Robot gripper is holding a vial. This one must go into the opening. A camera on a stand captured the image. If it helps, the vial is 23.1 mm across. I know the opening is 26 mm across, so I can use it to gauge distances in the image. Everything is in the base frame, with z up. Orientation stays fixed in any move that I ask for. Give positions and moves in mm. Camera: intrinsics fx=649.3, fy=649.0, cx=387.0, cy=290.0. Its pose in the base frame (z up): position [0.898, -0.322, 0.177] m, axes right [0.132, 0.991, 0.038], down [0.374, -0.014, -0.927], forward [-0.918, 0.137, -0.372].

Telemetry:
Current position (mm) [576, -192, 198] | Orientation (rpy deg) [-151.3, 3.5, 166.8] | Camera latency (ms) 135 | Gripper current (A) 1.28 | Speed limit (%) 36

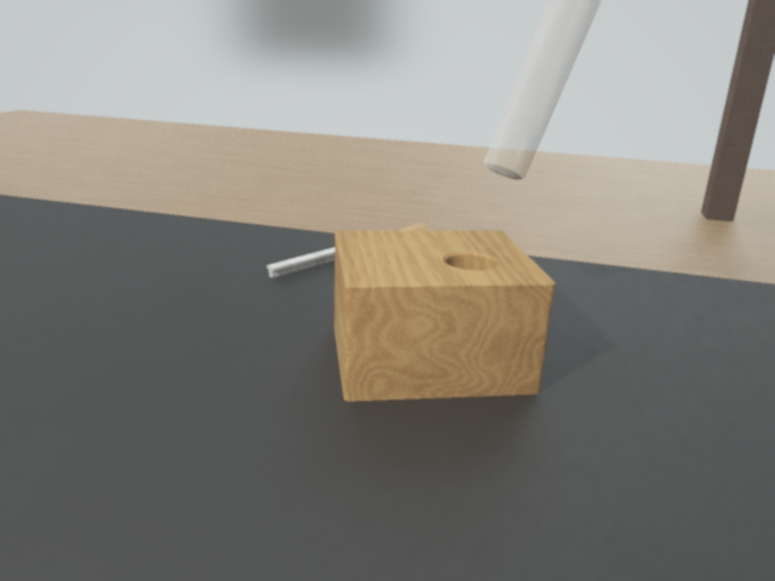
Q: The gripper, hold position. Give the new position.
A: [576, -192, 198]
